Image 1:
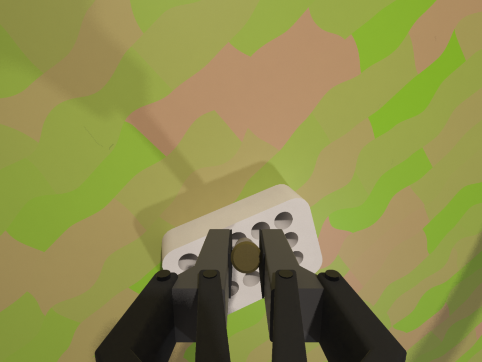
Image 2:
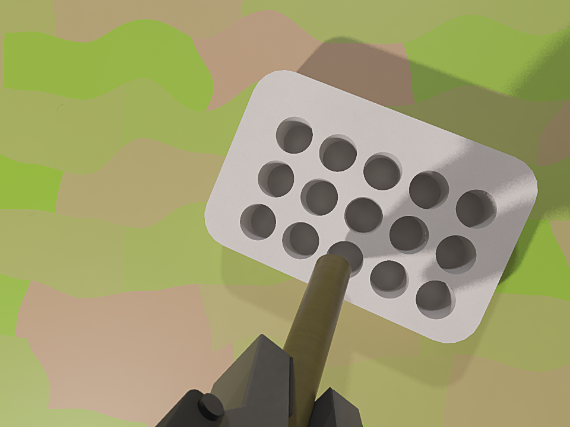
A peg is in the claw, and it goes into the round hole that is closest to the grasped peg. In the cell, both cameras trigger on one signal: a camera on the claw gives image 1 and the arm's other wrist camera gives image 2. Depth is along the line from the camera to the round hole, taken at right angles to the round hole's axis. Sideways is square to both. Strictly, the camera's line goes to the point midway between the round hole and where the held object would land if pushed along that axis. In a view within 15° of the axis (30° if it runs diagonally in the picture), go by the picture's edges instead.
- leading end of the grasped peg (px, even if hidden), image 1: (244, 247)
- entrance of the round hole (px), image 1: (237, 241)
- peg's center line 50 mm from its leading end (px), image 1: (245, 252)
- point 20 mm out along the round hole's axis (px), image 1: (244, 257)
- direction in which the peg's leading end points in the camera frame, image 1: [0.00, 0.17, 0.99]
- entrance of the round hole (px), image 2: (344, 259)
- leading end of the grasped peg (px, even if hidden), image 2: (333, 266)
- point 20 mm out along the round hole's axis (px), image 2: (342, 265)
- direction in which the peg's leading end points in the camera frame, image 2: [0.28, -0.53, 0.80]
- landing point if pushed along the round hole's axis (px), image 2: (335, 262)
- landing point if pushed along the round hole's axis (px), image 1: (239, 237)
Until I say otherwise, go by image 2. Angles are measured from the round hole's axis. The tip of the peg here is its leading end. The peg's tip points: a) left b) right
b
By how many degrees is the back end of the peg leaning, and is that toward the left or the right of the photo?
9°, toward the left.
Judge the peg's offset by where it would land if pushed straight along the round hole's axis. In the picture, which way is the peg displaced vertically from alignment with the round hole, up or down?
Down
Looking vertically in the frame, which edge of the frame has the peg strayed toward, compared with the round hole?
The bottom edge
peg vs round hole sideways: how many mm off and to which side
3.2 mm, left
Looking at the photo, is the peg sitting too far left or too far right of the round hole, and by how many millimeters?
Too far left, 3.2 mm
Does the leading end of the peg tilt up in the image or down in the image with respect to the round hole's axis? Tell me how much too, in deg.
up, 32°
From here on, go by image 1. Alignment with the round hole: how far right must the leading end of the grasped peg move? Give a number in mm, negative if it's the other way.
-2.7
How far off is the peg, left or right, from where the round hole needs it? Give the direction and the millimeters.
2.7 mm right
